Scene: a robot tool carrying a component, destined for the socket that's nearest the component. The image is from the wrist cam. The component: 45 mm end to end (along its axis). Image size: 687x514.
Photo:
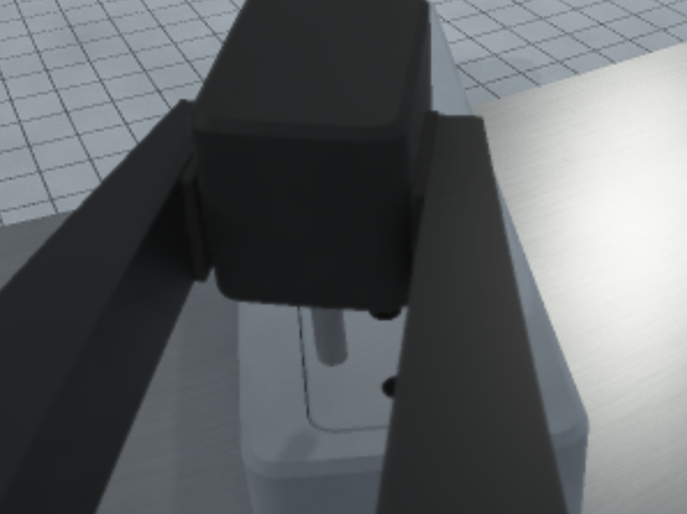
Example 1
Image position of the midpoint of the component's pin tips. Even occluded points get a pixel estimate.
(341, 312)
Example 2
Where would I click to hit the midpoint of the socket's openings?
(392, 347)
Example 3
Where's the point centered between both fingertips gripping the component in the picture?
(332, 153)
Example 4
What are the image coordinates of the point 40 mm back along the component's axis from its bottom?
(320, 83)
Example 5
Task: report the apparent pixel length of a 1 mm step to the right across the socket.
6.3
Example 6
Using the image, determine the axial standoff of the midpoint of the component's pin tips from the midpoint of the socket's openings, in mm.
14 mm
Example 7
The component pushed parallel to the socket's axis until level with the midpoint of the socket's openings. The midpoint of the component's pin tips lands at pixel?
(348, 379)
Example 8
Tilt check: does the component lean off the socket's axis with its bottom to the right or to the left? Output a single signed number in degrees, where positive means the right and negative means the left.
1
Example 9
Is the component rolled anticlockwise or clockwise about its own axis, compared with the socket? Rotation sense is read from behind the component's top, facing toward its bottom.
Clockwise
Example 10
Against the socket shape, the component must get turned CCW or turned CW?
CCW
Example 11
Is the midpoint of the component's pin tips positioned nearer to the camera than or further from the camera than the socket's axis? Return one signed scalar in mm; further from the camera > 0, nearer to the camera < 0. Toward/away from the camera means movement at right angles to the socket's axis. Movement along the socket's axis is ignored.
-7
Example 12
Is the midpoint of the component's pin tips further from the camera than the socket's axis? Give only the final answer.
No
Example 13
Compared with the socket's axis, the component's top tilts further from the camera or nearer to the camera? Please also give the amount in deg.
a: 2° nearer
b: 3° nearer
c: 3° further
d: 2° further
b
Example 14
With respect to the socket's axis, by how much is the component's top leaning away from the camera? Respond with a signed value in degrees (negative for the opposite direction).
-3
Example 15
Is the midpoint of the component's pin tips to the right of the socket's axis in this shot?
No
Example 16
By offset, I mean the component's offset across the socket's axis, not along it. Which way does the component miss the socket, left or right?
left
